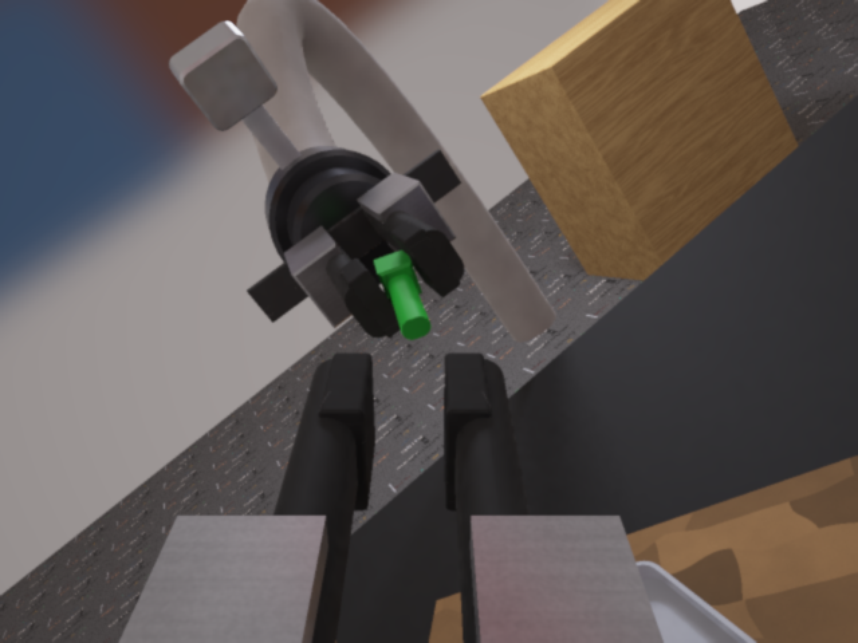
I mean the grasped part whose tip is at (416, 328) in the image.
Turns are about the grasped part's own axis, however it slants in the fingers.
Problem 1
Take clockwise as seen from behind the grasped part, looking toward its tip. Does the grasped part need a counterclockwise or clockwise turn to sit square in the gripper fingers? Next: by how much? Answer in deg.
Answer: clockwise, 14.9°
